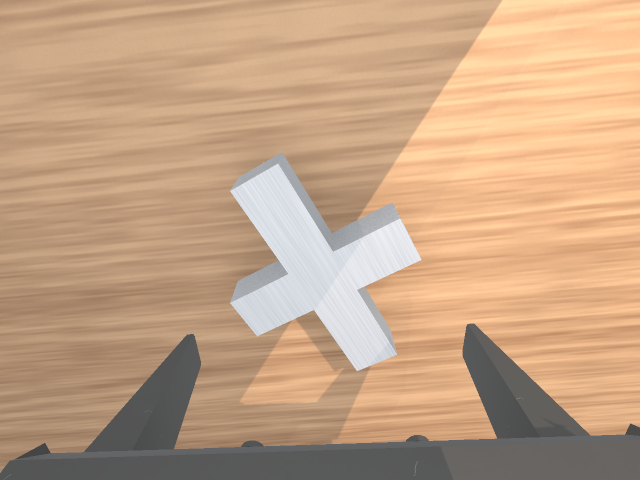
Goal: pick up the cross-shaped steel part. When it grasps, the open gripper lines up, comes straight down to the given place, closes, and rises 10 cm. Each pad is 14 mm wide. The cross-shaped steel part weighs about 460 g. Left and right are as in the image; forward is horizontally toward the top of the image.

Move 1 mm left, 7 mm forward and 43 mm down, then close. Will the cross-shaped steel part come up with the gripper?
Yes
